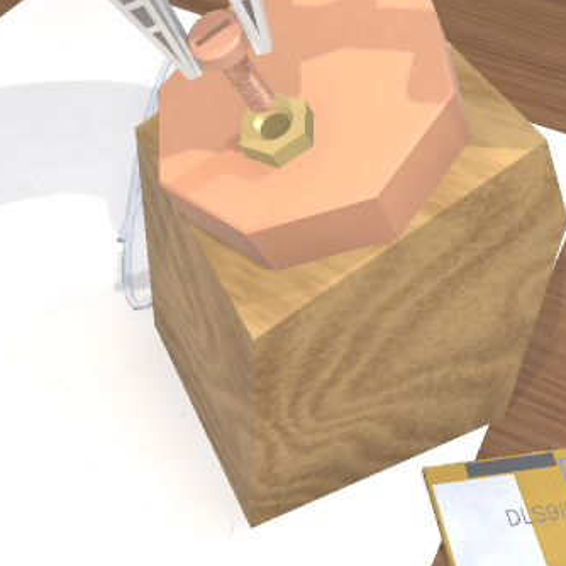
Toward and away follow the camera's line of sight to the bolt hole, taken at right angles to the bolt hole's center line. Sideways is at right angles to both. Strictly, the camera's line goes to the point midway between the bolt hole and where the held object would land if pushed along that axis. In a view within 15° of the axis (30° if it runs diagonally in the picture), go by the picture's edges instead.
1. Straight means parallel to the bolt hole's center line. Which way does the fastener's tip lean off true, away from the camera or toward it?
Away

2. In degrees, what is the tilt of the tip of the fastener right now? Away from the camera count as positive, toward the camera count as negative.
+7.0°

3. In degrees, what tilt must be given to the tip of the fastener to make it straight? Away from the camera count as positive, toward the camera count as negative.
-7.0°

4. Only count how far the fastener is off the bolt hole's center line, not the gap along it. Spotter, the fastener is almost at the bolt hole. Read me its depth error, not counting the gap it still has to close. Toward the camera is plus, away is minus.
-2.6 mm
